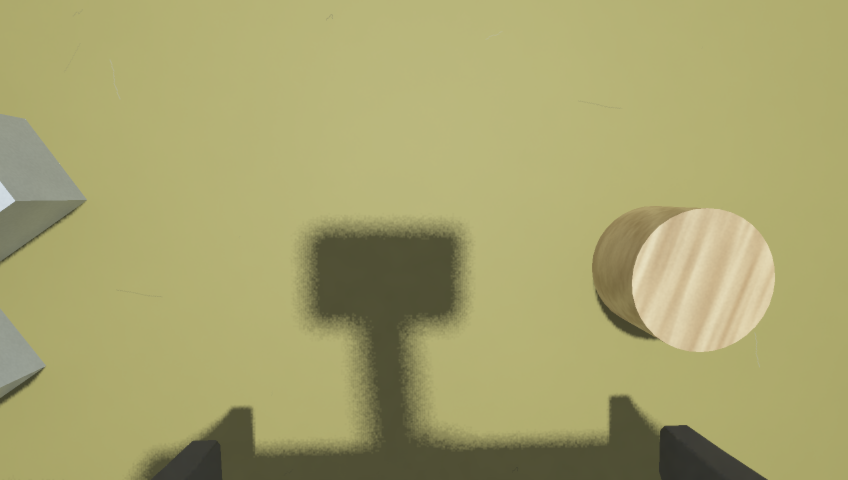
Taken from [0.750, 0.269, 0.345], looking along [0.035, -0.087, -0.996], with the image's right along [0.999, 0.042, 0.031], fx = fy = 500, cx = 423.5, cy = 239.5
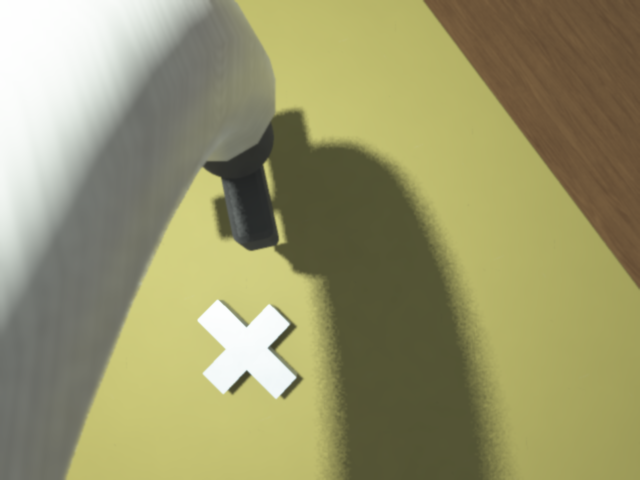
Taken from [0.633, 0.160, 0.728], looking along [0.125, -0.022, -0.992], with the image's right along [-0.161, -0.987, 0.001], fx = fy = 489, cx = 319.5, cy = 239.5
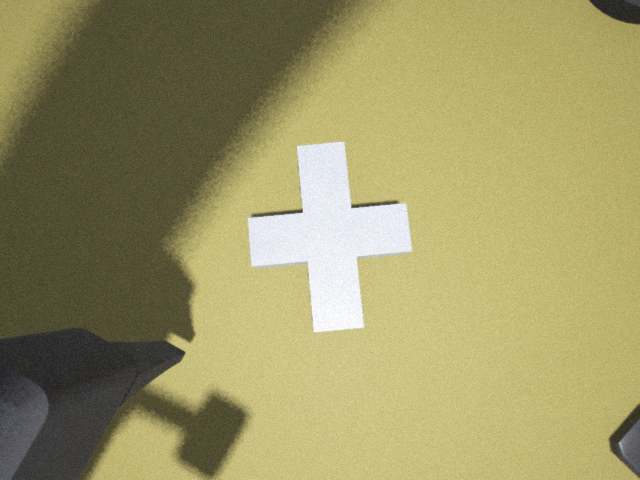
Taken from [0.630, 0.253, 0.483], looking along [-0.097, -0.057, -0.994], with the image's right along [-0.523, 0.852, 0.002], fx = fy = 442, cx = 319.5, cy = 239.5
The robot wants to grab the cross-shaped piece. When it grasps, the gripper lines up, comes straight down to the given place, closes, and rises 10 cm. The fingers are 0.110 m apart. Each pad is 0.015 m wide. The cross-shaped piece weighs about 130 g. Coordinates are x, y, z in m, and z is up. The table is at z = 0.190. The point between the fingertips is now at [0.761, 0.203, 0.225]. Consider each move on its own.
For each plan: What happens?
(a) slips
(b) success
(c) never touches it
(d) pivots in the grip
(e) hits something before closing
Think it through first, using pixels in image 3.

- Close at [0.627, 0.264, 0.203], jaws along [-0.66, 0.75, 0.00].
Open fingertips: [249, 310] and [422, 280]
Their height above the table: 0.013 m
Way in: clear.
The fingers overlap it by 0.015 m from their tips.
Width at the pads: 0.029 m
Once gripped, the pads press on it head-on.
Weight: about 130 g
Center of mass: [329, 237], 0.037 m horizontally from the middle of where it's gripped
The pads can hold that.
Answer: b

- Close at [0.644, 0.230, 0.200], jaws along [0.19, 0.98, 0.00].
Open fingertips: [215, 231] and [341, 349]
Their height above the table: 0.010 m
Way in: clear.
The fingers overlap it by 0.018 m from their tips.
They meet a corner or a slope.
That's too steep for friction to hold.
Answer: a
